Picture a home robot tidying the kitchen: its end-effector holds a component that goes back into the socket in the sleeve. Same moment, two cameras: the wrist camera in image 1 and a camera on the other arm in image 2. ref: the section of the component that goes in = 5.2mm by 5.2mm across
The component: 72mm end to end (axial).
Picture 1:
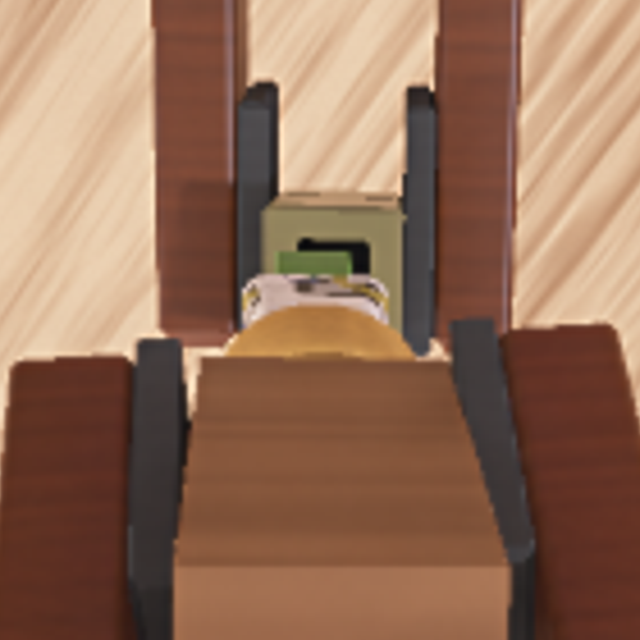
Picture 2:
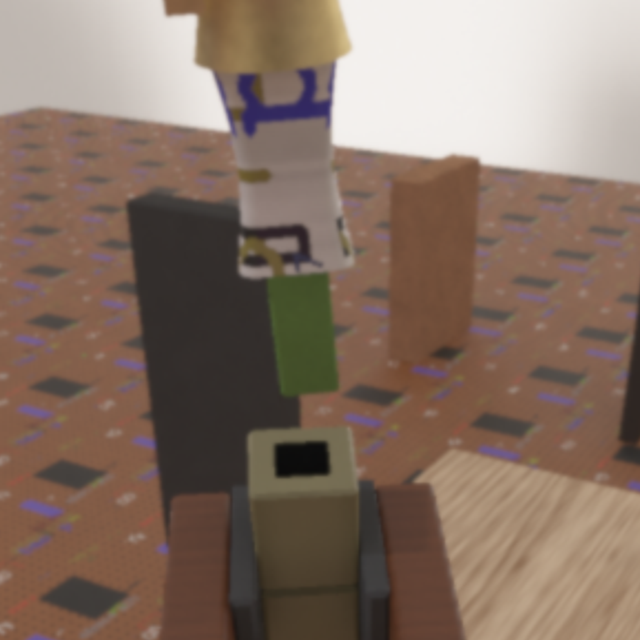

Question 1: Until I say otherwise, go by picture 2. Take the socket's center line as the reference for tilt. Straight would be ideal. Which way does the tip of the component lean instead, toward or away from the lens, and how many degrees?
Toward the lens, 7°
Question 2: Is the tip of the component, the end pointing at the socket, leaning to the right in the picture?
Yes
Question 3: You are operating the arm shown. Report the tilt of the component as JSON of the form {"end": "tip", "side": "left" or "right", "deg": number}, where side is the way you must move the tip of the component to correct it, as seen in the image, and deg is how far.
{"end": "tip", "side": "left", "deg": 3}
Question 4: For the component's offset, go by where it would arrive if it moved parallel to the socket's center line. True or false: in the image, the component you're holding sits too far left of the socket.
False
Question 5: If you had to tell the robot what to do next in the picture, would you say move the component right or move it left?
I'd say move it left.
